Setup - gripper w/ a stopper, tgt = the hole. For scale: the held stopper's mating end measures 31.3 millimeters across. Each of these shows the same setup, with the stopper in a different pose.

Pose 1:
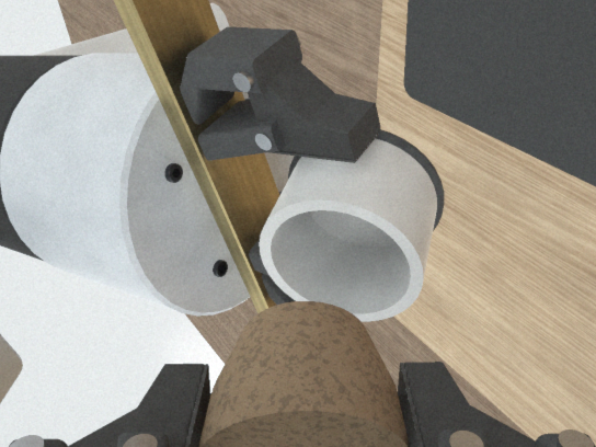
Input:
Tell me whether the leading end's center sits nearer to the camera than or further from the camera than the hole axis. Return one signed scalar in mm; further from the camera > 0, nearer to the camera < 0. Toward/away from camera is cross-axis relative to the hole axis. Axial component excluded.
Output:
-4.1
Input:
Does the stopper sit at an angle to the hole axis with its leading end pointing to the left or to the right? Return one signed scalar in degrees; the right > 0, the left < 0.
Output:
-16
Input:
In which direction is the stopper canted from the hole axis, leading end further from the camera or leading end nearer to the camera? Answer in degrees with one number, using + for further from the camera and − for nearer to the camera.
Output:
5
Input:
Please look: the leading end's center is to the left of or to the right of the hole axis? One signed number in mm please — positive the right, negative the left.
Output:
-1.2
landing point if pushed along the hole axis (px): (337, 252)
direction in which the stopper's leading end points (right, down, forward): [-0.02, -0.62, 0.78]

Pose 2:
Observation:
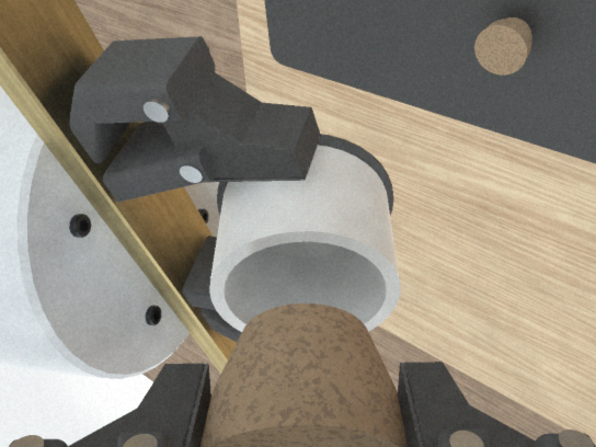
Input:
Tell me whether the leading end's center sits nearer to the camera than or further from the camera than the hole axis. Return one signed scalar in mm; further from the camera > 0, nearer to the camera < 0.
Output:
0.1
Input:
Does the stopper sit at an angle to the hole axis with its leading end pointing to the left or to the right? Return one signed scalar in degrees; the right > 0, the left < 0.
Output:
0
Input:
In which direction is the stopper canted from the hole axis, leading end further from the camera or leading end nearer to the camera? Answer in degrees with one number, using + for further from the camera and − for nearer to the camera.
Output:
0
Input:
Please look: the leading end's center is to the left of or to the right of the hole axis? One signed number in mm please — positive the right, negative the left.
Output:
0.0
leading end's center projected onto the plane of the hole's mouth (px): (305, 295)
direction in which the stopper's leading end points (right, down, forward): [-0.01, -0.68, 0.73]

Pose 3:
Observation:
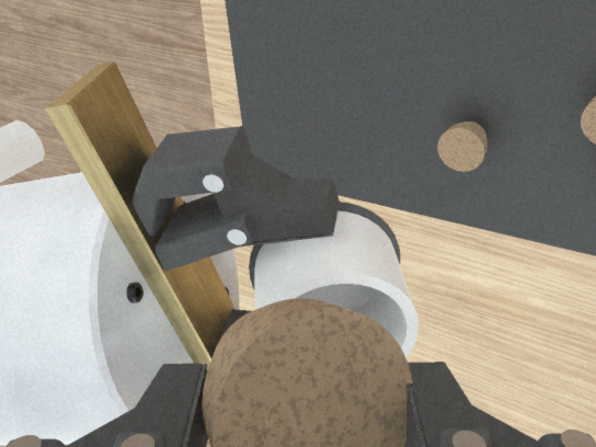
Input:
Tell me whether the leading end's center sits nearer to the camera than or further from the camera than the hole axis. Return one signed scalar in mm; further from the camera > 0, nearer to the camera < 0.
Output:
-12.7
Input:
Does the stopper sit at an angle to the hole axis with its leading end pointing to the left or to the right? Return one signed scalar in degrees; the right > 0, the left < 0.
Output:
-20
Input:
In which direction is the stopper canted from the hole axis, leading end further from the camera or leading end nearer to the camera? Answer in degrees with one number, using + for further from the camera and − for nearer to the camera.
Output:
27
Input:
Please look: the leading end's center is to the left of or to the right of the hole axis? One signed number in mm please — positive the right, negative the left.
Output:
-14.3
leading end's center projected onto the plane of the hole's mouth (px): (269, 304)
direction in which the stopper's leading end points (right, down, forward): [-0.40, -0.03, 0.92]

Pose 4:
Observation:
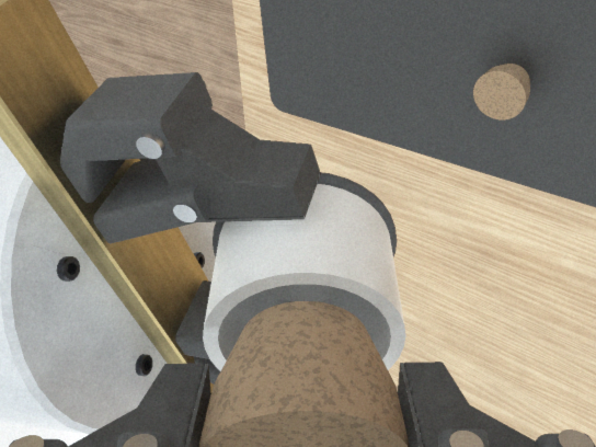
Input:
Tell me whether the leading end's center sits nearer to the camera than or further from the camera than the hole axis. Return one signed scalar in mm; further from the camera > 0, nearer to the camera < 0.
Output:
0.0
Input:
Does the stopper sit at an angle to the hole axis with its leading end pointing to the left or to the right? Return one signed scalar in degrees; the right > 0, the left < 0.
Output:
0
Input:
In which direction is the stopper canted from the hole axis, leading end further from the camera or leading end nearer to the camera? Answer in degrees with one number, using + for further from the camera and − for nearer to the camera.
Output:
0
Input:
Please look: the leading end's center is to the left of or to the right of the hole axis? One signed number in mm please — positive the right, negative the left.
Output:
0.0
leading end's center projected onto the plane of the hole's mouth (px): (304, 342)
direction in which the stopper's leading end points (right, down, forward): [-0.02, -0.62, 0.78]

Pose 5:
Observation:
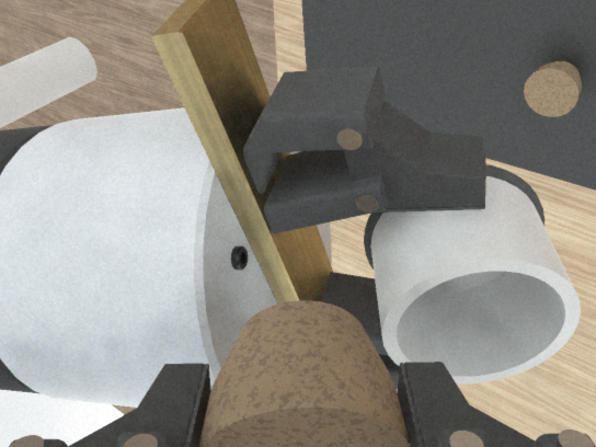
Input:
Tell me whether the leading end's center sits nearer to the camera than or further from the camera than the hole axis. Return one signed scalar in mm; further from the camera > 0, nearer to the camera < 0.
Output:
-6.2
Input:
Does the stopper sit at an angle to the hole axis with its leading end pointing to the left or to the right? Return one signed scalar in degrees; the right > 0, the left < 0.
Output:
-2
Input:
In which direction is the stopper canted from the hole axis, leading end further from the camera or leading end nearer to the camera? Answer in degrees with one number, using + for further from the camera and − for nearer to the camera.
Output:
1
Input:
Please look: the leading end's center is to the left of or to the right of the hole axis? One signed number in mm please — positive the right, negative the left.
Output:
-33.5
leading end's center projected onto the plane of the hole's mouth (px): (302, 329)
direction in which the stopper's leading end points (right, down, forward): [-0.04, -0.61, 0.79]

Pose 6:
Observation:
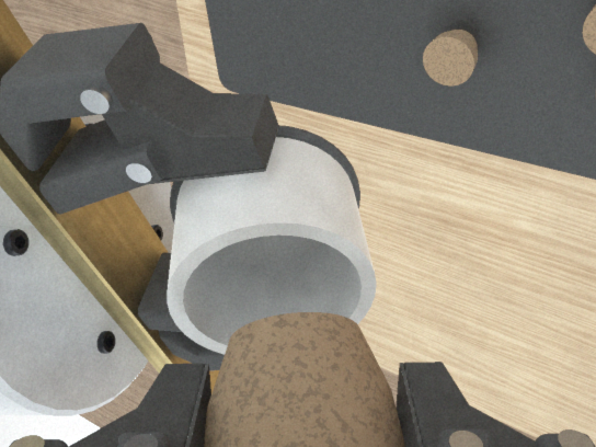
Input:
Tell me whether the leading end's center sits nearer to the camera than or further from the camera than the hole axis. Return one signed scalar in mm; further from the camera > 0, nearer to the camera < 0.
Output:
5.9
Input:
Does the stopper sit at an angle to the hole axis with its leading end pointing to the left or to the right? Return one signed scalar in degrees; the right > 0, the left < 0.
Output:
1
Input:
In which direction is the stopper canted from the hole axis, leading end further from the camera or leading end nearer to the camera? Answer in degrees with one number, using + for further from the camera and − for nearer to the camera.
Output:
-15
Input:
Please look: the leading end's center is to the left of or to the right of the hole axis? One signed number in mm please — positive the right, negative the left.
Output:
3.2
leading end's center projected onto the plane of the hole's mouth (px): (293, 317)
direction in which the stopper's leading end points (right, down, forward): [-0.10, -0.82, 0.56]

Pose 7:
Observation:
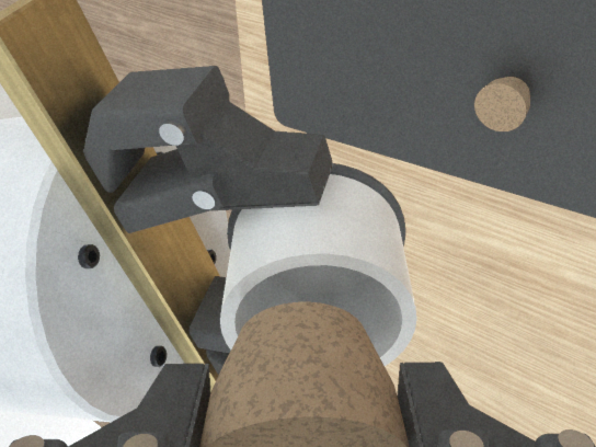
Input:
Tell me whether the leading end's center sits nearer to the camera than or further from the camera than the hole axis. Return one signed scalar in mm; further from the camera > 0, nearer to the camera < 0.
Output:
-0.3
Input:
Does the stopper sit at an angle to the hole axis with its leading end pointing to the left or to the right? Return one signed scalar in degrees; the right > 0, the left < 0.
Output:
-1
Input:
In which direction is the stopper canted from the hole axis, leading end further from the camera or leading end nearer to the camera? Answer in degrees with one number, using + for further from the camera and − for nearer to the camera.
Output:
-4
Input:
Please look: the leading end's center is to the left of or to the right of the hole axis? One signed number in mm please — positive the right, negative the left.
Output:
-3.1
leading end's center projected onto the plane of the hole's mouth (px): (302, 324)
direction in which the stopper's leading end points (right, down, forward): [-0.04, -0.65, 0.76]
